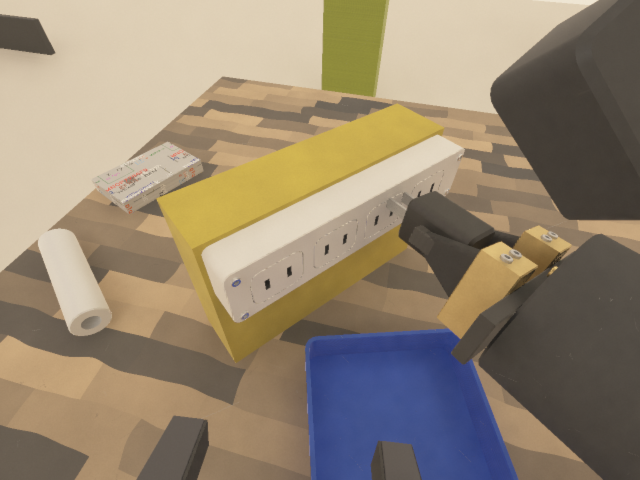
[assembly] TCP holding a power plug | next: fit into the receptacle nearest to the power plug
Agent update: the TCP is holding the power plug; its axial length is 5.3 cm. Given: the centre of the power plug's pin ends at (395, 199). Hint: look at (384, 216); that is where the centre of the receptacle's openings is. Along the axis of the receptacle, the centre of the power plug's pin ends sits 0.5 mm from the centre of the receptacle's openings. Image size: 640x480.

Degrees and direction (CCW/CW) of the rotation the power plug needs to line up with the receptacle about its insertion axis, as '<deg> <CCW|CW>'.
9 CCW

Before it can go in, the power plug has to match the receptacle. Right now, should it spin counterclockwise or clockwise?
counterclockwise

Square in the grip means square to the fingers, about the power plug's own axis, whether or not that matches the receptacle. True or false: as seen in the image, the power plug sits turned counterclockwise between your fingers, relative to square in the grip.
True

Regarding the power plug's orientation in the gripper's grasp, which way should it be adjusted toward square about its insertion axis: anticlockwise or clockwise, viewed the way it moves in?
Clockwise

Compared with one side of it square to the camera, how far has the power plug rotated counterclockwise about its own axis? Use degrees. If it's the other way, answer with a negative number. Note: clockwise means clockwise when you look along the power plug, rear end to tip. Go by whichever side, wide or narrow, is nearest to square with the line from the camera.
36

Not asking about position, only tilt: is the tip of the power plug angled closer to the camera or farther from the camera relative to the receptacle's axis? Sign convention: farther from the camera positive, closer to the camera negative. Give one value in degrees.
3
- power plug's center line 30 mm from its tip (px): (436, 228)
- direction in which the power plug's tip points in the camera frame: [-0.59, -0.58, 0.56]
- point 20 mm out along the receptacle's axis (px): (410, 235)
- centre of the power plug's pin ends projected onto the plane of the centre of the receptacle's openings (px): (394, 198)
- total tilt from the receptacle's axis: 3°
